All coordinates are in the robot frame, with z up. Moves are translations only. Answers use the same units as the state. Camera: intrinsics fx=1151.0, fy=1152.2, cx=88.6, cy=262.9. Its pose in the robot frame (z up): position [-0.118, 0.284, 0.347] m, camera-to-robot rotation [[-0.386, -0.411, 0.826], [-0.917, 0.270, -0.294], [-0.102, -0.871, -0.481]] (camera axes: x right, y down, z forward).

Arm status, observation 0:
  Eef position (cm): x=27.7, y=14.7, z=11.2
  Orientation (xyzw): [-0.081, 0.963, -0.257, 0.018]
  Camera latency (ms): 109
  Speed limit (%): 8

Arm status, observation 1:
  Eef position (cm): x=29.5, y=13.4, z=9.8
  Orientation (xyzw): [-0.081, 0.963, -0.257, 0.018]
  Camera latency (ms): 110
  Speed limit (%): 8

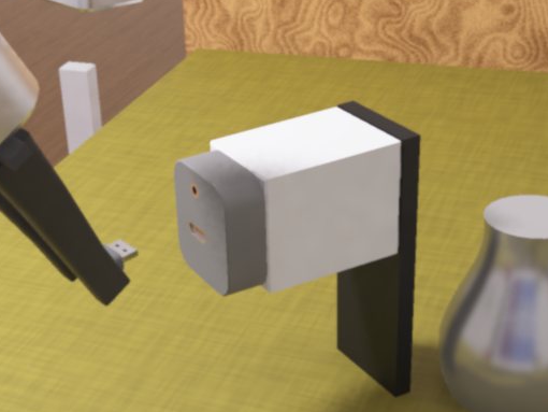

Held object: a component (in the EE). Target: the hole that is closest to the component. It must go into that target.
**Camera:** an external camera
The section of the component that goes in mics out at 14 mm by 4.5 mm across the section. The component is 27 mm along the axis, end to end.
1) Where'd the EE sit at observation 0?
x=27.7, y=14.7, z=11.2

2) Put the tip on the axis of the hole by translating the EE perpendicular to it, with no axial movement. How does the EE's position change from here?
x=-0.3, y=0.0, z=0.0
